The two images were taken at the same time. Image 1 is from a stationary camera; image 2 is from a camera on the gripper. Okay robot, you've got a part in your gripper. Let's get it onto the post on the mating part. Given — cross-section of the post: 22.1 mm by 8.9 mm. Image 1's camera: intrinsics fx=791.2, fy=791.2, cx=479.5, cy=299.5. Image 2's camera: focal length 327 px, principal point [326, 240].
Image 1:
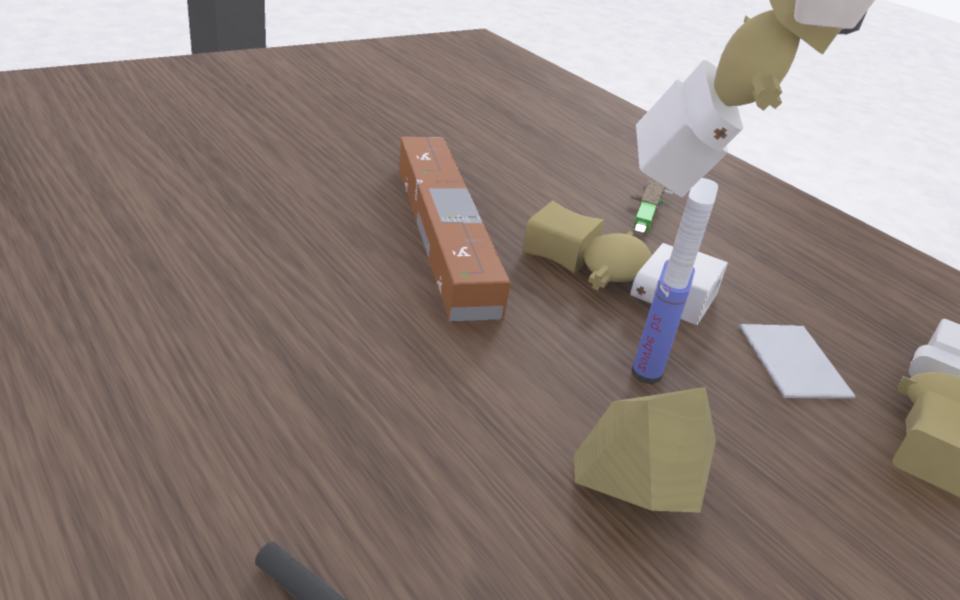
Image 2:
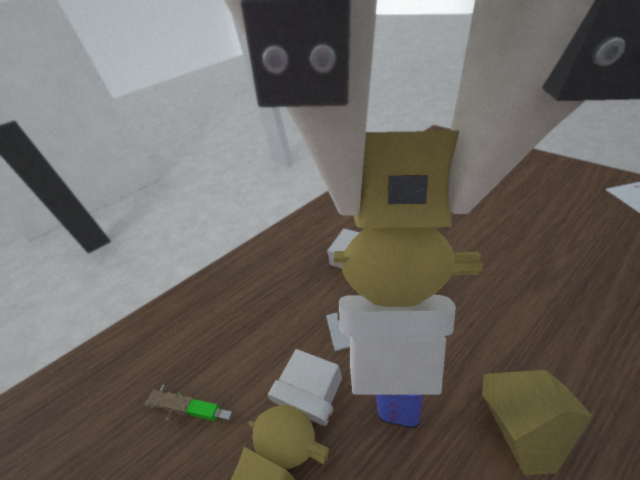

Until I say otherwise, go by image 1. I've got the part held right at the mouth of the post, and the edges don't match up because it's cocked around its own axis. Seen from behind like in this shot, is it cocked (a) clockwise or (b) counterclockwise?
b
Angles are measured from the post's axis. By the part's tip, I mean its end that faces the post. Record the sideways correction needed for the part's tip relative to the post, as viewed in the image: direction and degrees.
Right, 27°
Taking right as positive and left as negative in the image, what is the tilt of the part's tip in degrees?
-27°
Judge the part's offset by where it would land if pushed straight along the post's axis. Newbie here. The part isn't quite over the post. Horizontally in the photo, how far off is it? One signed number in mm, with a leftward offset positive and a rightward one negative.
+18 mm
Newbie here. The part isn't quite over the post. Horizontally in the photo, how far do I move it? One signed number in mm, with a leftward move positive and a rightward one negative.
-18 mm
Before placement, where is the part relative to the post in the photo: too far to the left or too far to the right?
It's too far to the left.
